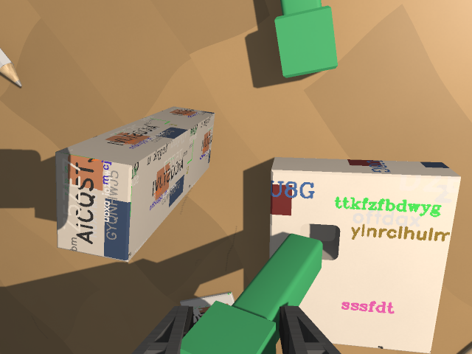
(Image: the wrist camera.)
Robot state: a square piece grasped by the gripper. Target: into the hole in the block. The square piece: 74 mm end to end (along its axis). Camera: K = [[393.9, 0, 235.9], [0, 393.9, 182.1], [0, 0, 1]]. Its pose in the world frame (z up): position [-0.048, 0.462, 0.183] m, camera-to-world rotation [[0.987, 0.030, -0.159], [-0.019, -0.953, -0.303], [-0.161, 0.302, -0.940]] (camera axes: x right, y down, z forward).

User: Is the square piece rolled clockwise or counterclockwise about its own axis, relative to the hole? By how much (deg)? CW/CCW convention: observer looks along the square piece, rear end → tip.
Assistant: 0°

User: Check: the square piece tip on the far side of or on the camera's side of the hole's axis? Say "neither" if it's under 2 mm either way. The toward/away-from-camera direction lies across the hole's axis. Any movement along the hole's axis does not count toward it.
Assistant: neither

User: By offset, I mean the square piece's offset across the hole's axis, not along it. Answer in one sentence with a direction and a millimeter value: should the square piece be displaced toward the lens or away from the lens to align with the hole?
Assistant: It should be displaced 1.0 mm toward the lens.

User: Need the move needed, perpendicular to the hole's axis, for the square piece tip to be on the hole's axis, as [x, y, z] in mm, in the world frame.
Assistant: [6.3, 1.5, 0.0]

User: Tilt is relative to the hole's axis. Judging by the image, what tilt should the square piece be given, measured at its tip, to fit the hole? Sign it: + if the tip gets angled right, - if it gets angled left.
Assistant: -21°

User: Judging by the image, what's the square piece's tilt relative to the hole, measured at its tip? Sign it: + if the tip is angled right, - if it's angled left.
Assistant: 21°

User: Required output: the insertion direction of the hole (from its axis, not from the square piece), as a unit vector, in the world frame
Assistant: [0.00, 0.00, -1.00]

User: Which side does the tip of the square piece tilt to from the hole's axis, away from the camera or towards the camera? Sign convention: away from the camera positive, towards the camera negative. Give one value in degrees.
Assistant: -6

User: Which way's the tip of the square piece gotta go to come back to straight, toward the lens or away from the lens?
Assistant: Away

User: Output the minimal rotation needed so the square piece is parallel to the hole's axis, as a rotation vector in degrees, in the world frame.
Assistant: [-7, 21, 0]

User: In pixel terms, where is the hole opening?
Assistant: (319,242)

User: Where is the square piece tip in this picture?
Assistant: (304,251)

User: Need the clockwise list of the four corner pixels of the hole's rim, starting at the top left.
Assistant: (300,223), (340,225), (337,260), (299,257)

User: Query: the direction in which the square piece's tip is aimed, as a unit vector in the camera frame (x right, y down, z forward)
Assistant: [0.50, -0.38, 0.78]

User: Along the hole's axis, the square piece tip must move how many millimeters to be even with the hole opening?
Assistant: 7.1 mm

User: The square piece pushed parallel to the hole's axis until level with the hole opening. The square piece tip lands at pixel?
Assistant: (304,244)
